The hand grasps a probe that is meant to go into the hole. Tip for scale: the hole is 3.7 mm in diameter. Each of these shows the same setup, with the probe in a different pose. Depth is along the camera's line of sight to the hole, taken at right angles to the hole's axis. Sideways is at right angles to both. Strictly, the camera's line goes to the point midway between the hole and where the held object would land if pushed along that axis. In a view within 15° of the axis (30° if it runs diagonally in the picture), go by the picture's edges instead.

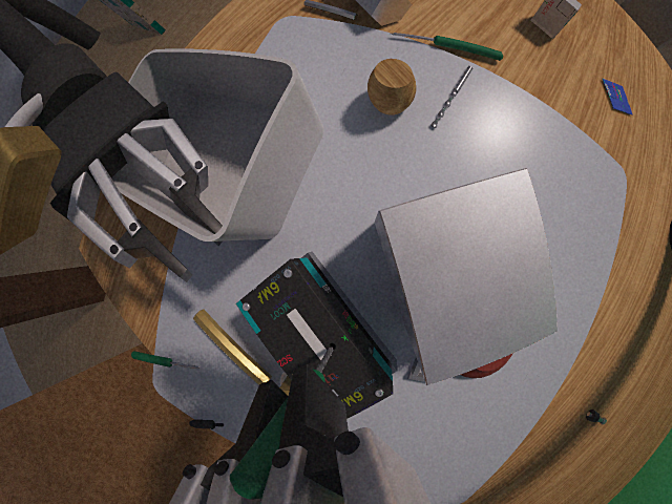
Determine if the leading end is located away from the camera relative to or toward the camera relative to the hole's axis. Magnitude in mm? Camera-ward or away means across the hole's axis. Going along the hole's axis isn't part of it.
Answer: Toward, 0.2 mm
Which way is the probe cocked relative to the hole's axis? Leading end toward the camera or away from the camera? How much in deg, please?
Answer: 0 degrees
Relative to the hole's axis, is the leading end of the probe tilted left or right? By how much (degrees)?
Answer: 0 degrees
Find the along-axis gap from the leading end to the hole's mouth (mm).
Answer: 0.8 mm

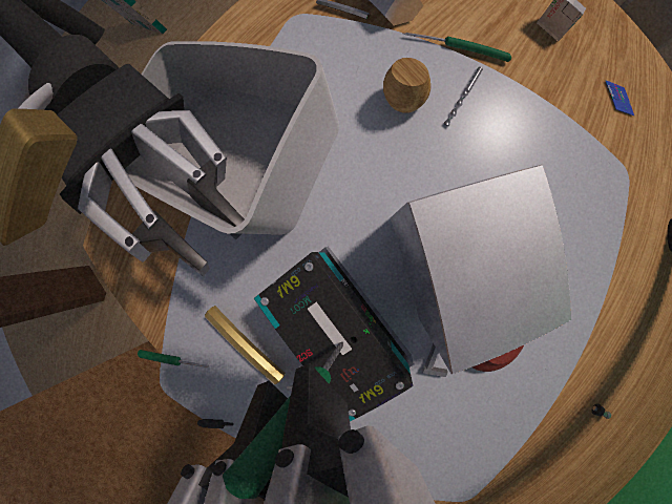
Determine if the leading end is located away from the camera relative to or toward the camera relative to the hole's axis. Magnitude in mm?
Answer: Away, 1.8 mm
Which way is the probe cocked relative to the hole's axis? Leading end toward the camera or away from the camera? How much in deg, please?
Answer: Toward, 4 degrees
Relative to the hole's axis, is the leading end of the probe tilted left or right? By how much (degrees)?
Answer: Right, 4 degrees
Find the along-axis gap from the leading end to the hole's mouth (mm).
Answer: 3.5 mm

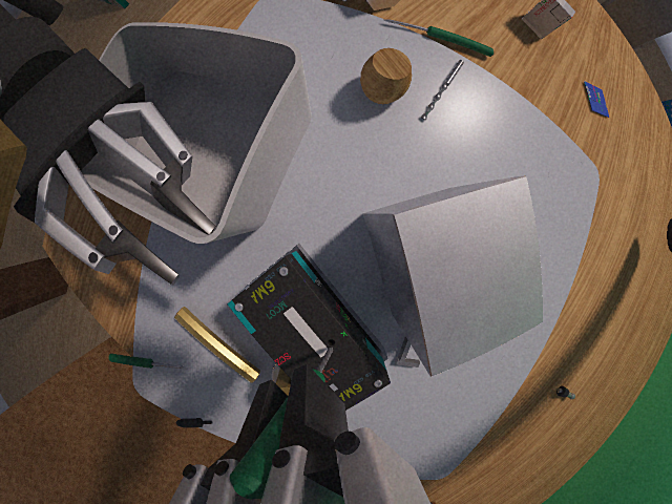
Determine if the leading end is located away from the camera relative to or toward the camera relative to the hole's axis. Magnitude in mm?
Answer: Away, 1.5 mm
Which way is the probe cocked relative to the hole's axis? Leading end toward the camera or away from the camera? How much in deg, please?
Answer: Away, 4 degrees
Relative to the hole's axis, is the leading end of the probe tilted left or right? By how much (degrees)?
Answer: Right, 9 degrees
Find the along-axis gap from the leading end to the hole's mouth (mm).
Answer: 2.2 mm

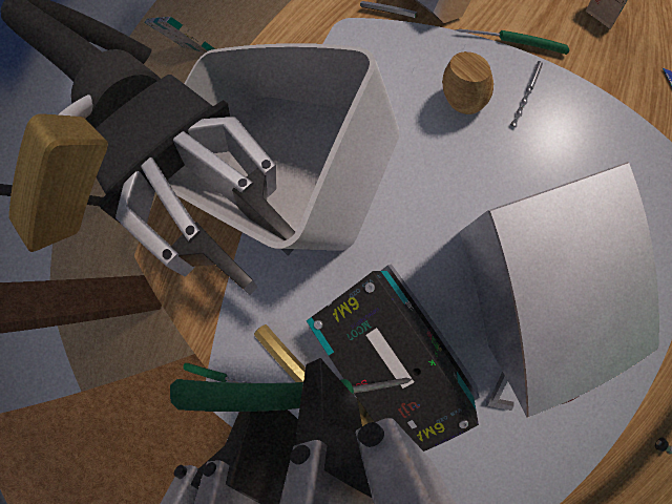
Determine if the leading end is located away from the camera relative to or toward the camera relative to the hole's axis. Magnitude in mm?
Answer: Away, 3.8 mm
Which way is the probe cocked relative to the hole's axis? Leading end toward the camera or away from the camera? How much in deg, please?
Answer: Away, 3 degrees
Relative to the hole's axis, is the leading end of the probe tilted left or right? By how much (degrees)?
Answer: Right, 34 degrees
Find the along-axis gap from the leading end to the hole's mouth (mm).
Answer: 0.3 mm

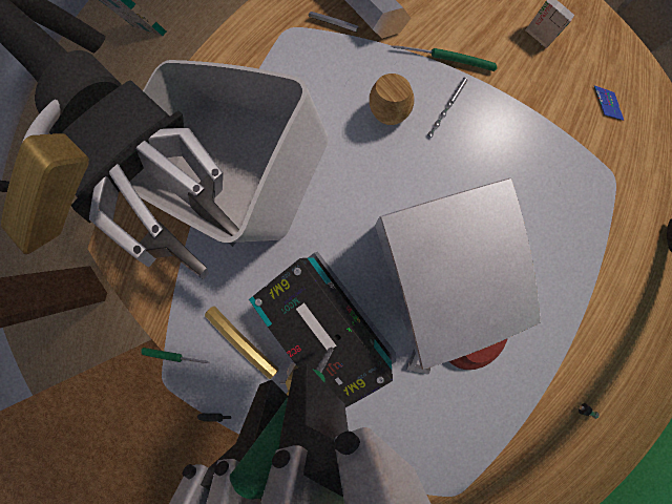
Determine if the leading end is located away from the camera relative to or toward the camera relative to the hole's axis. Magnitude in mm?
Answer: 0.0 mm
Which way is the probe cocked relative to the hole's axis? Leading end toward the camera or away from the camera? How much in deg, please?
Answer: 0 degrees
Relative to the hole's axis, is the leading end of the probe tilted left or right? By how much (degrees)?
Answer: 0 degrees
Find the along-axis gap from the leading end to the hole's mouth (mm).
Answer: 16.6 mm

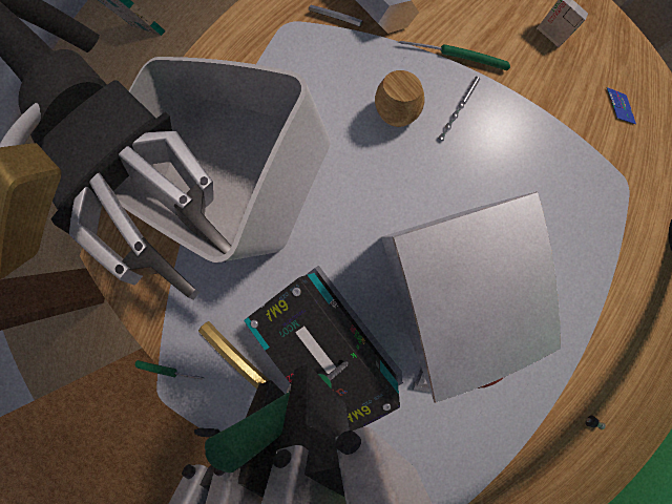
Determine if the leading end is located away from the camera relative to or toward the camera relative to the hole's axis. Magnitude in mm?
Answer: Toward, 3.2 mm
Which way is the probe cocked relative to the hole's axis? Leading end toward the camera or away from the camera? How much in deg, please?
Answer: Away, 6 degrees
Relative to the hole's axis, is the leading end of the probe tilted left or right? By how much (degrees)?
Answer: Right, 11 degrees
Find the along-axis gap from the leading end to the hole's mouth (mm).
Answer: 2.6 mm

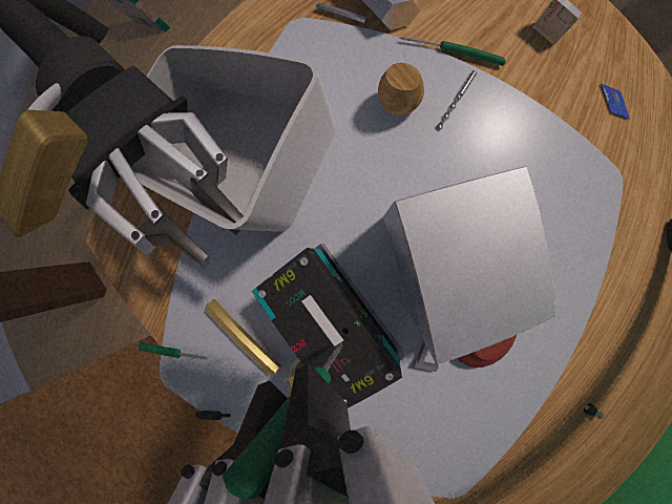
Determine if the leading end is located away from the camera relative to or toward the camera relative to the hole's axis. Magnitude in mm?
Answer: Away, 2.4 mm
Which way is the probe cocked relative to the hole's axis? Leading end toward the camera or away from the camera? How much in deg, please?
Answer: Toward, 4 degrees
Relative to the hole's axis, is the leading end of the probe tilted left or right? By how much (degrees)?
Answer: Right, 3 degrees
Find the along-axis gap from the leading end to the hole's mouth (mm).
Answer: 10.9 mm

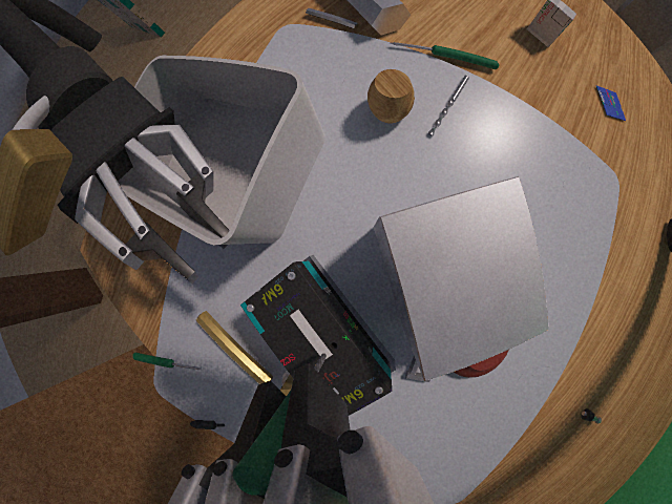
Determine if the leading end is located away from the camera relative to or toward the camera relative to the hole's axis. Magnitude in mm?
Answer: Away, 3.3 mm
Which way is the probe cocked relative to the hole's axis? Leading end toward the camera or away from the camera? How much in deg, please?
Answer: Away, 4 degrees
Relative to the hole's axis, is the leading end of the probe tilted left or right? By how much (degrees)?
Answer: Left, 1 degree
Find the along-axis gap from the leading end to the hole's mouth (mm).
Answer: 7.0 mm
